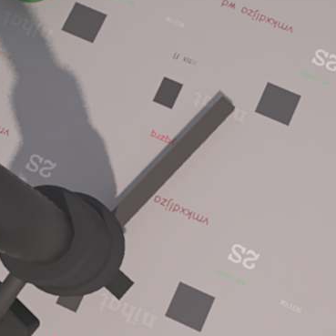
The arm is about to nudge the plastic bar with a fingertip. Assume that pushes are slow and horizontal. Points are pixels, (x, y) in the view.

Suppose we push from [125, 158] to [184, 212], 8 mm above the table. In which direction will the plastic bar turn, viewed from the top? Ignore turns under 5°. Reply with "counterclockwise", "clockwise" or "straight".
counterclockwise
